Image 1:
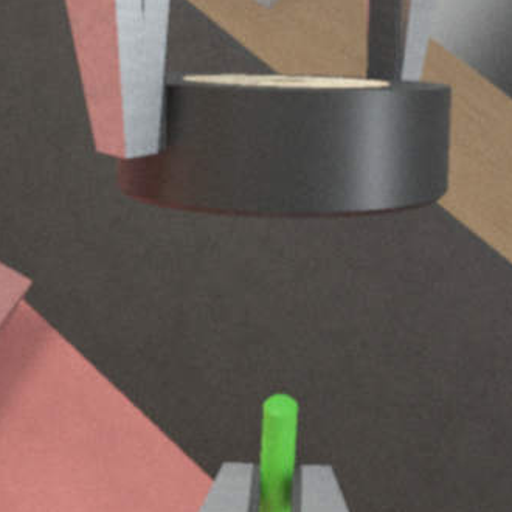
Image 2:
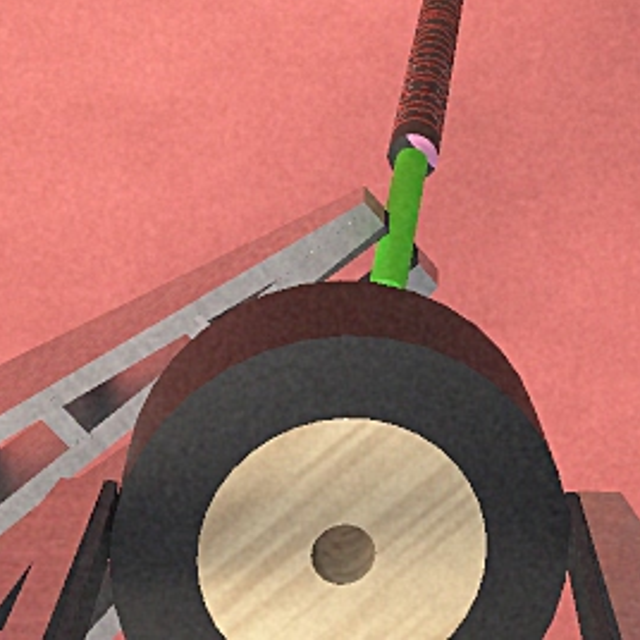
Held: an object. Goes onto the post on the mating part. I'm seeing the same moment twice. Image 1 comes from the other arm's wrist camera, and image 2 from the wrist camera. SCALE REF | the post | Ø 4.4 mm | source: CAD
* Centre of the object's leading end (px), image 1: [284, 188]
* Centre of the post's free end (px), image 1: [280, 400]
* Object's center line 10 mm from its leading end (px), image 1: [286, 107]
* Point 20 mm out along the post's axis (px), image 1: [288, 266]
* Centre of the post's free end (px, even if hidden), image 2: [385, 299]
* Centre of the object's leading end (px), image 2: [337, 476]
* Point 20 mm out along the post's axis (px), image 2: [364, 407]
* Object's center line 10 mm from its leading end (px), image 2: [341, 533]
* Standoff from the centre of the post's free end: 31.1 mm
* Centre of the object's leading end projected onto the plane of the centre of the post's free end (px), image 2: [374, 296]
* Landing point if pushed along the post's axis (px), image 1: [272, 404]
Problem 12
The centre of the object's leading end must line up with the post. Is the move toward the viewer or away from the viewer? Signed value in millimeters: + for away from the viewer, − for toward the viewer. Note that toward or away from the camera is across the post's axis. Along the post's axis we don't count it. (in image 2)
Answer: 0.1
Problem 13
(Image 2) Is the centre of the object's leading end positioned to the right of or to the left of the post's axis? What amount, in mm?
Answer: Left, 1.3 mm
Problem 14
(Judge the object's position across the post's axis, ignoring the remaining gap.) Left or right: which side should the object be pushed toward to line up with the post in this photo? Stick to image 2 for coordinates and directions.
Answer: right
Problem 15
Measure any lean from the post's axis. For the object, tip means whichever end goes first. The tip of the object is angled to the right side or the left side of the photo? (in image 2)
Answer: It is angled to the left side.
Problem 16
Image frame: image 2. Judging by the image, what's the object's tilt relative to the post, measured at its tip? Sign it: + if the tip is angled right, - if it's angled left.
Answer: -8°
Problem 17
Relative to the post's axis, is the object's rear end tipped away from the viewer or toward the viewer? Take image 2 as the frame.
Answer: Toward
